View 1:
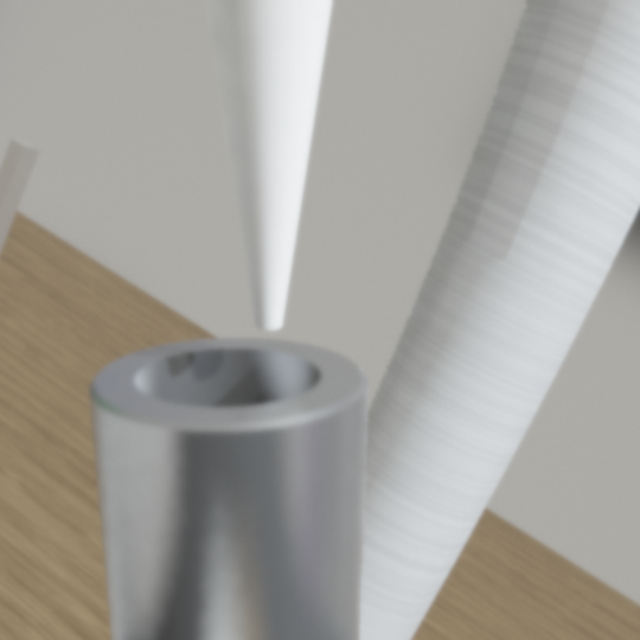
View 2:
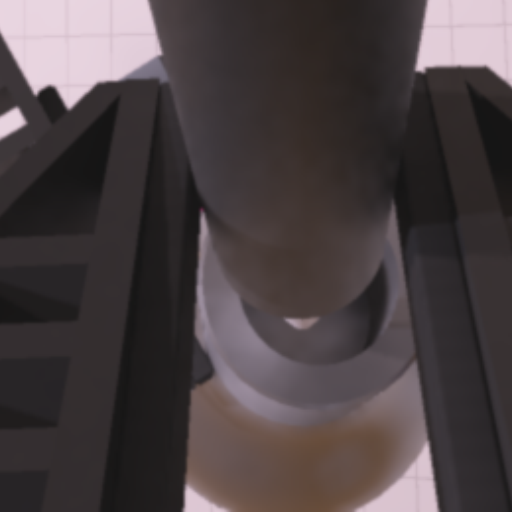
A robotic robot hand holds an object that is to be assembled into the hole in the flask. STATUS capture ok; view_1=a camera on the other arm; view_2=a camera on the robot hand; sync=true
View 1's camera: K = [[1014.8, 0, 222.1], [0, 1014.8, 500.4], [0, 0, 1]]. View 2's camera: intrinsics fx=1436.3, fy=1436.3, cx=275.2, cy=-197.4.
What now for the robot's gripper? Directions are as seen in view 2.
Tilt the object's tail end 3° right and 5° down in the image, pivoting on its tip. Move the object 0.0015 m right and 0.0033 m up in the image. Then slide it straight in.
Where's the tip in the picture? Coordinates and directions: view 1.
(268, 325)
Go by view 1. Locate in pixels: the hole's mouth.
(228, 375)
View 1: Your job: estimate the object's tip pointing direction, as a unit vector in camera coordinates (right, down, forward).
[0.02, 0.86, 0.51]
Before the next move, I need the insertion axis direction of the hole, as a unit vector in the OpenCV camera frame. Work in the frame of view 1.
[0.03, 0.90, 0.43]
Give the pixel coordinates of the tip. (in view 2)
(302, 316)
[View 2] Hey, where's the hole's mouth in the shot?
(318, 278)
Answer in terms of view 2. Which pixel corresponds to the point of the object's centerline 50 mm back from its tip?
(294, 120)
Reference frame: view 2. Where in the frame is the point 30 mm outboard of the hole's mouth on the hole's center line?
(344, 215)
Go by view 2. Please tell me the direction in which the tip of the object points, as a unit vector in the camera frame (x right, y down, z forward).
[0.02, 0.50, 0.86]
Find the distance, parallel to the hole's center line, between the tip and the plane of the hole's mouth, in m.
0.0031 m
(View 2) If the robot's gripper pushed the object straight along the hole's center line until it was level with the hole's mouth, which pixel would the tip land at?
(300, 320)
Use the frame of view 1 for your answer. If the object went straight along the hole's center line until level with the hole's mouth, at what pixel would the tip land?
(268, 365)
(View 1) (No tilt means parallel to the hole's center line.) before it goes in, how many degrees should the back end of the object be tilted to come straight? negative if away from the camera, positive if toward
-5°
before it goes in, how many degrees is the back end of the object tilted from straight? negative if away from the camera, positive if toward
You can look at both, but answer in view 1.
+5°
